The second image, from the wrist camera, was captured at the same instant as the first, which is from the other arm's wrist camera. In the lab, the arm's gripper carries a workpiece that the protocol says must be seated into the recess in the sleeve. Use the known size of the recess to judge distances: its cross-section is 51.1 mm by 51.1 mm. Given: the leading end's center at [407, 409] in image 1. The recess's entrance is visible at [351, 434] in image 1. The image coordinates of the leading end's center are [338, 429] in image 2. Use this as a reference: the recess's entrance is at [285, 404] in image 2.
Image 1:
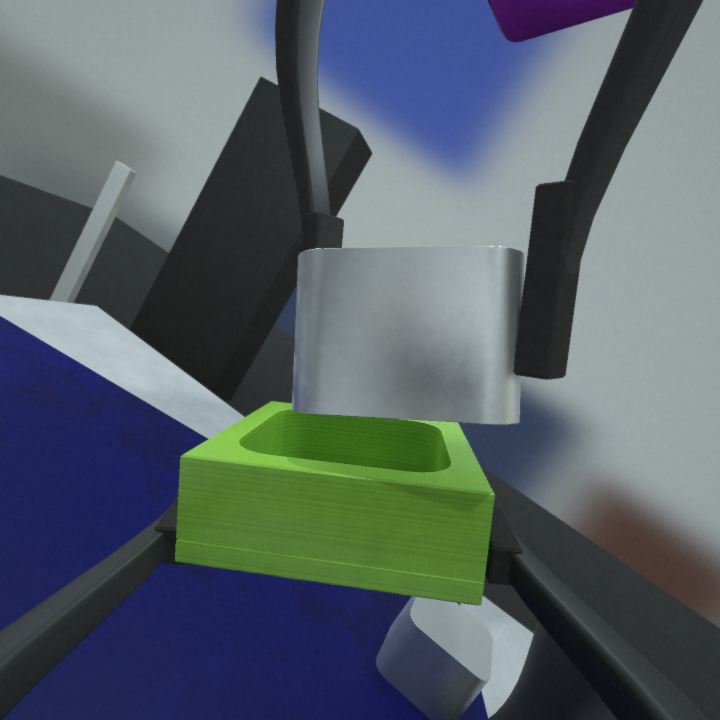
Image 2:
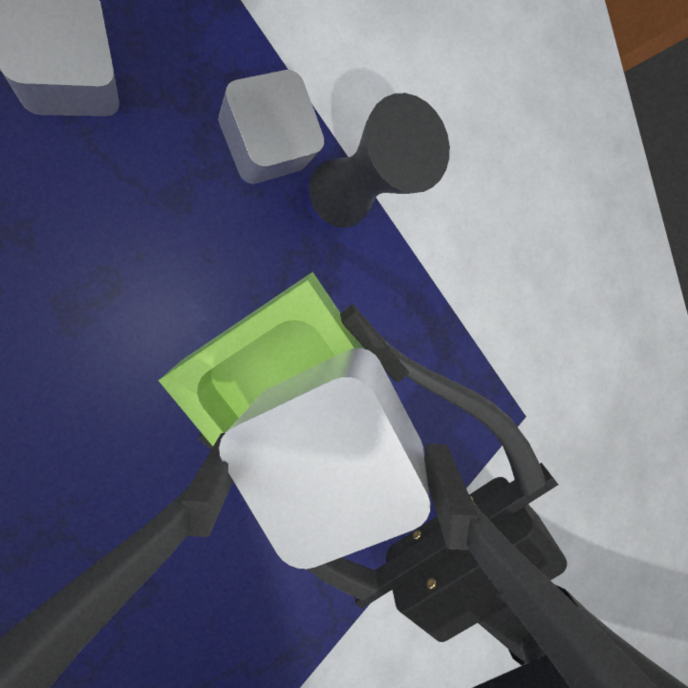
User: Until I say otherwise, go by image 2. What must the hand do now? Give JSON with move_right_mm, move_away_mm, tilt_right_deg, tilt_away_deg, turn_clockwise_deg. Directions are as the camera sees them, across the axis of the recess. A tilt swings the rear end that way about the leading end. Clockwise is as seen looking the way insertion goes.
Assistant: {"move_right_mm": -20.0, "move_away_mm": -0.3, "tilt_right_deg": 7, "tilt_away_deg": 2, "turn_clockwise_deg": -6}
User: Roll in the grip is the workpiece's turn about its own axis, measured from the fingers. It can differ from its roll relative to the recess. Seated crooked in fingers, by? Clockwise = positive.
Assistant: -31°
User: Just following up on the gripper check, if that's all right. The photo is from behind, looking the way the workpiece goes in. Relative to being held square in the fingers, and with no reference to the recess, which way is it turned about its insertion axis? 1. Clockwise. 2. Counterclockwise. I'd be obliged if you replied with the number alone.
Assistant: 2
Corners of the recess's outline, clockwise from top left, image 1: [225, 449], [285, 406], [438, 423], [455, 477]
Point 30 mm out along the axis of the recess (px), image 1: [361, 324]
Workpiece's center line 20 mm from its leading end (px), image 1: [410, 325]
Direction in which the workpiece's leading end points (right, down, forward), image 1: [-0.04, 1.00, -0.02]
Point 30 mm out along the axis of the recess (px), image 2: [271, 446]
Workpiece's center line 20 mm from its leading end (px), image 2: [330, 456]
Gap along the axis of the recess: 11.2 mm
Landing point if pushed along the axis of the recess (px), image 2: [339, 414]
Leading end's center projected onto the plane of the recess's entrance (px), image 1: [403, 455]
